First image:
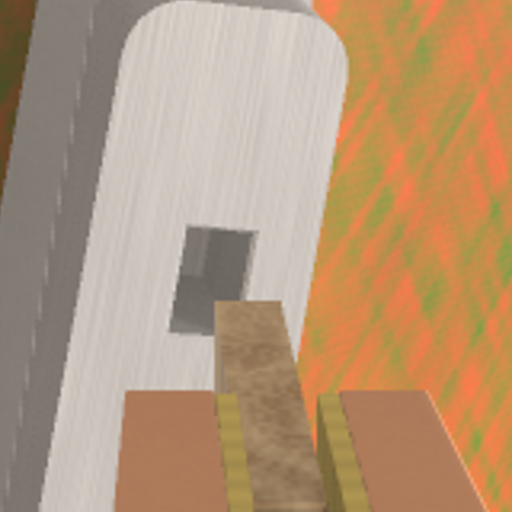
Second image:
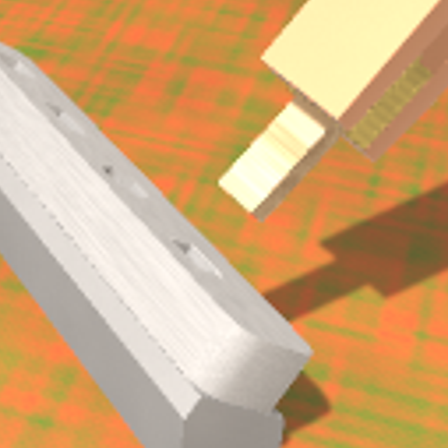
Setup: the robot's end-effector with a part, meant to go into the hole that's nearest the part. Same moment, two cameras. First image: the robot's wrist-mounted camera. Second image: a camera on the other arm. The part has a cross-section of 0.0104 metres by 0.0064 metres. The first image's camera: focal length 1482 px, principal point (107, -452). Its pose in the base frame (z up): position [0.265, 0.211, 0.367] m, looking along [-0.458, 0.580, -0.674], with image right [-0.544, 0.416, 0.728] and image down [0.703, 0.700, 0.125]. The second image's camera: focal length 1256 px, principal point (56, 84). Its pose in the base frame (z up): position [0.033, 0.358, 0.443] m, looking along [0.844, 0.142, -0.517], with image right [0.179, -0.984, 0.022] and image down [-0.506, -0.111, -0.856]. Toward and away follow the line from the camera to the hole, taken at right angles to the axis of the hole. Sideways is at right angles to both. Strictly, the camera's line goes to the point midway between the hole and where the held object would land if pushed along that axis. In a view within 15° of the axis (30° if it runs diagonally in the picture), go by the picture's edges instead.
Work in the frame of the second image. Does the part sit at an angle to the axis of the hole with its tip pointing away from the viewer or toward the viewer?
toward
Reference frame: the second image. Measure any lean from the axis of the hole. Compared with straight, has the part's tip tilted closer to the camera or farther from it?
Closer to the camera.
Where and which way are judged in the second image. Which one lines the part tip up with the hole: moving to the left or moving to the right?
left
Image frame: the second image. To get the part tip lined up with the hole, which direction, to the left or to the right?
left
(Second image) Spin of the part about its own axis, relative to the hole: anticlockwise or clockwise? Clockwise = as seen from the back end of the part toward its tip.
anticlockwise
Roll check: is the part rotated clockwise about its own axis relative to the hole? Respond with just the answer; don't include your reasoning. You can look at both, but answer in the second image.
no
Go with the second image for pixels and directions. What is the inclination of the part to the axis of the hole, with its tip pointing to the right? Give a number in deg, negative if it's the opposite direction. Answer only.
-7
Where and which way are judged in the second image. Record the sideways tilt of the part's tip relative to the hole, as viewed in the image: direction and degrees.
Left, 7°
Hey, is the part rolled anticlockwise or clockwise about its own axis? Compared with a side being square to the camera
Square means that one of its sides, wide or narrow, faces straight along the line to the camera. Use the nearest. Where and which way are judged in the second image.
clockwise
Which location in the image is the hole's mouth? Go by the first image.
(211, 284)
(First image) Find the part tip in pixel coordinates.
(247, 351)
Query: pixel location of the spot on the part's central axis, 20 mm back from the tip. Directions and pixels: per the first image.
(269, 480)
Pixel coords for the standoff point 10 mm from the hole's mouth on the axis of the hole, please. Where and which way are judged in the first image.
(238, 335)
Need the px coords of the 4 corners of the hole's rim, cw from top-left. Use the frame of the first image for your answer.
(187, 228), (253, 234), (235, 339), (168, 334)
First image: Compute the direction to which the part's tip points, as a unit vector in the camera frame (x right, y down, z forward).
[0.00, 0.00, 1.00]
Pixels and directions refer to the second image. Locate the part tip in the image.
(239, 203)
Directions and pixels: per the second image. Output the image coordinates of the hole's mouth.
(196, 256)
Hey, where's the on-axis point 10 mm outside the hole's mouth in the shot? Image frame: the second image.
(223, 217)
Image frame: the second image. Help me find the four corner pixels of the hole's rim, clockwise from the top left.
(169, 236), (192, 245), (222, 276), (199, 268)
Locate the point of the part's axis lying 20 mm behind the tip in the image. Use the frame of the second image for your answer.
(305, 131)
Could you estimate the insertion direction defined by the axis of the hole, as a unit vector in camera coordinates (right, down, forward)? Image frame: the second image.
[-0.54, 0.82, 0.18]
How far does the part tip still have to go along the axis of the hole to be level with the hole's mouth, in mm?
14.5 mm
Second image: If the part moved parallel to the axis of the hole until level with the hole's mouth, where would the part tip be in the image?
(199, 259)
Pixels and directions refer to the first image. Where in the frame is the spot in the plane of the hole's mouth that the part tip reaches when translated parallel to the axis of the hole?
(207, 276)
